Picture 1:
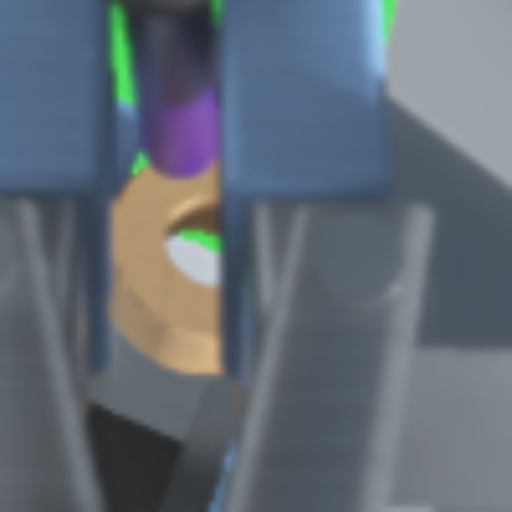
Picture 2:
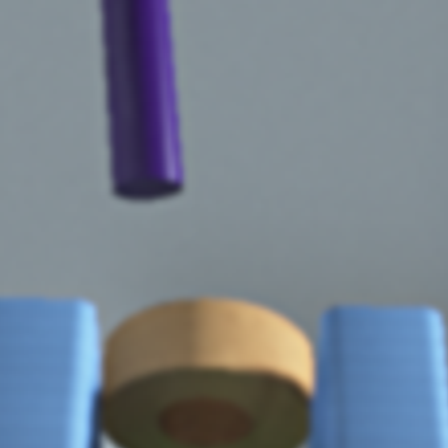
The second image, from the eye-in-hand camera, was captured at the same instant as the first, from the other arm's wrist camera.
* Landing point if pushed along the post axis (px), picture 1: (209, 199)
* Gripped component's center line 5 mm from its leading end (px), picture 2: (205, 411)
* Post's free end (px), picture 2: (147, 189)
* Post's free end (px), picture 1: (179, 138)
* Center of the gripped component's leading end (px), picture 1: (211, 240)
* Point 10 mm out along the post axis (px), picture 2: (156, 307)
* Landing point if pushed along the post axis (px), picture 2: (191, 174)
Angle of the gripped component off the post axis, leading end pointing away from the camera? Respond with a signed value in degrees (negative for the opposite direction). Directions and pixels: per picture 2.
19
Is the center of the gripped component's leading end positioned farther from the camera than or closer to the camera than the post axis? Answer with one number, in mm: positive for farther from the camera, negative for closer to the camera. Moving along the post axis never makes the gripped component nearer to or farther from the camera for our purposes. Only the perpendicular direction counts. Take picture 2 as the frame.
-3.3
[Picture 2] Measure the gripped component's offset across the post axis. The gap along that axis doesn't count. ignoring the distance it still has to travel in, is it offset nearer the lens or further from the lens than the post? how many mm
nearer the lens, 3.3 mm
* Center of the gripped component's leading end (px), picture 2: (206, 354)
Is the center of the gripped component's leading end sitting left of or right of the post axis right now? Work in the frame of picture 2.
Right
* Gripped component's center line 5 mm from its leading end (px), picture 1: (199, 269)
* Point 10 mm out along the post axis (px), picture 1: (182, 169)
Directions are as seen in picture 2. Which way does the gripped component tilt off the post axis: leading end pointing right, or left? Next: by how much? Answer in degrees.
5 degrees right
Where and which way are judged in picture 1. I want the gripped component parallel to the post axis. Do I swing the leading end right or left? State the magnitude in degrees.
12 degrees left
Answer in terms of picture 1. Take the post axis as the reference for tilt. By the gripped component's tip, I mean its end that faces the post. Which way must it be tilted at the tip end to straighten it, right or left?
left
